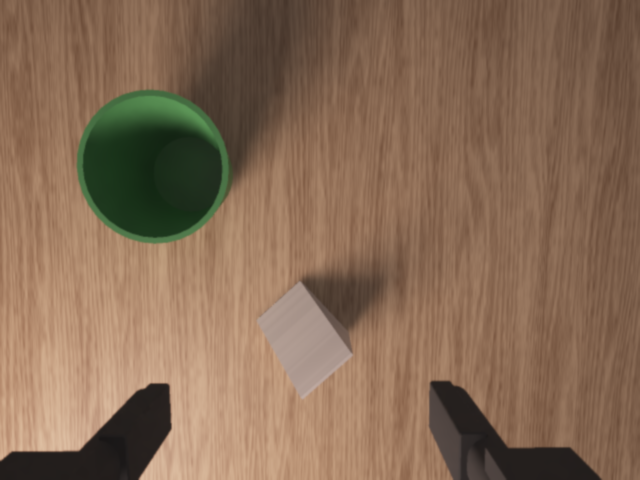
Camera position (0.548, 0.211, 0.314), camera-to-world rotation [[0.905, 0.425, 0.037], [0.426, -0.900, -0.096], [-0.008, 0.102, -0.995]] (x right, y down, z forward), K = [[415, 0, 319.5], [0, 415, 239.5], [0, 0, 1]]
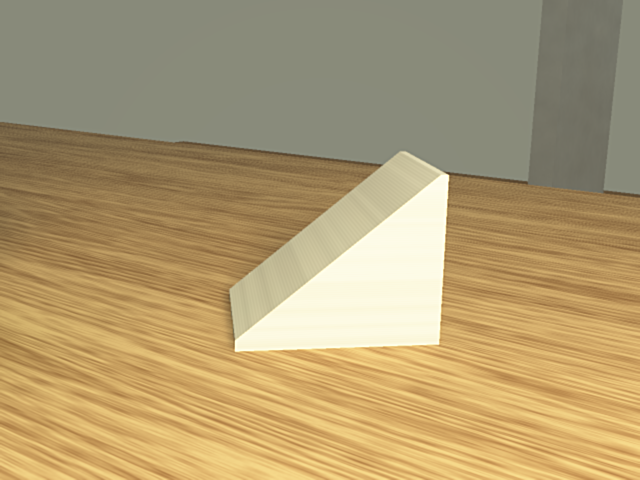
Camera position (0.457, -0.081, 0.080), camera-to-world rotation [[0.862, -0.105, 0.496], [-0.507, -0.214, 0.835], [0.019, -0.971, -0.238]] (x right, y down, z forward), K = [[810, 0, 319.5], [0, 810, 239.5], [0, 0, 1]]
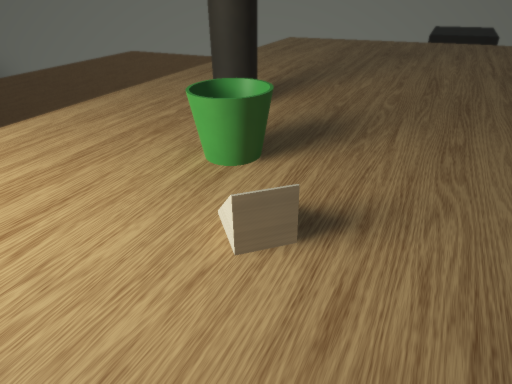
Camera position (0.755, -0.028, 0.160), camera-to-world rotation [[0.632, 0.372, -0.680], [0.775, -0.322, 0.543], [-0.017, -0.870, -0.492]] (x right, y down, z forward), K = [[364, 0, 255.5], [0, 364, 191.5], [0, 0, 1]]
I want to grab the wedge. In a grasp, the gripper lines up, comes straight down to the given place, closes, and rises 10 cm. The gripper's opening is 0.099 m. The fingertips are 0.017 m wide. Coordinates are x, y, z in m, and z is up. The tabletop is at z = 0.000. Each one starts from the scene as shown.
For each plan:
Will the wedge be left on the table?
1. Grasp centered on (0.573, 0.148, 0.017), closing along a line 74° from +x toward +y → Yes.
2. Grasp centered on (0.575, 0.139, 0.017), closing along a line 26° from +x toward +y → Yes.
